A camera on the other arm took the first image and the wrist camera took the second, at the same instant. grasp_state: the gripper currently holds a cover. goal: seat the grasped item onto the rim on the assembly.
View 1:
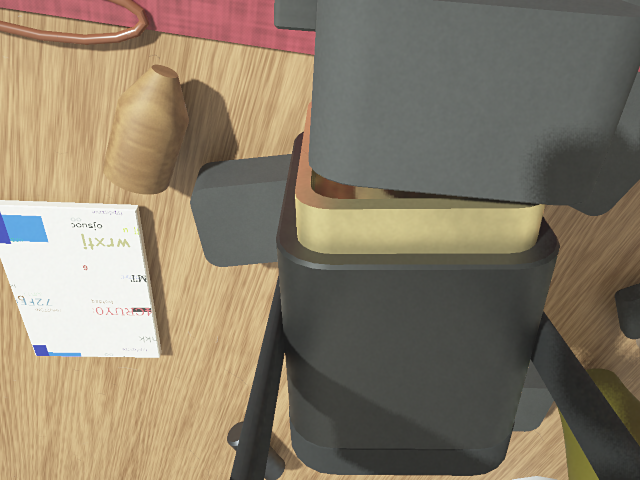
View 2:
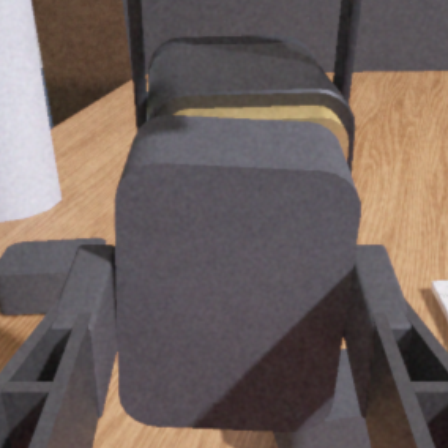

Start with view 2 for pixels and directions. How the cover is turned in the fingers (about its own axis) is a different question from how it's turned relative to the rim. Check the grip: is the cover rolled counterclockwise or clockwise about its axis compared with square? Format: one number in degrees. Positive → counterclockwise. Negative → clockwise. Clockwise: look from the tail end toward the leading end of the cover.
-3
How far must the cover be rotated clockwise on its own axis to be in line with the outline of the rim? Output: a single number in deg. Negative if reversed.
-3
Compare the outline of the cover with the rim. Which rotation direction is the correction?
Counterclockwise
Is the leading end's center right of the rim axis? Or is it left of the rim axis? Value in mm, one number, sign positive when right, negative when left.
-6
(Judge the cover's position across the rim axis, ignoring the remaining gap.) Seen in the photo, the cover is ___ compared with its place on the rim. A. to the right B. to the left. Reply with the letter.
B
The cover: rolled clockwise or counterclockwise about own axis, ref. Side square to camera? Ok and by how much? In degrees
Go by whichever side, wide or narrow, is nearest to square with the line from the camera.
Clockwise, 3 deg
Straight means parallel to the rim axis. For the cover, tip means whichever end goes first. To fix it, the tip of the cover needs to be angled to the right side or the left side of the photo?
It needs to be angled to the left side.
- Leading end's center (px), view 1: (433,126)
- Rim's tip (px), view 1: (404,139)
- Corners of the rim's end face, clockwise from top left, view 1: (309,97), (476,95), (558,208), (292,209)
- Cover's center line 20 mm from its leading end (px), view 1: (453,17)
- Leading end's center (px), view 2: (231,246)
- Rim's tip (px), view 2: (254,237)
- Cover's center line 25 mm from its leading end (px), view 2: (231,307)
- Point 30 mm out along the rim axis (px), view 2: (272,309)
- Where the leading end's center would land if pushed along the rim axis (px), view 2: (230,241)
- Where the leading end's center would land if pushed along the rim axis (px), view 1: (432,138)
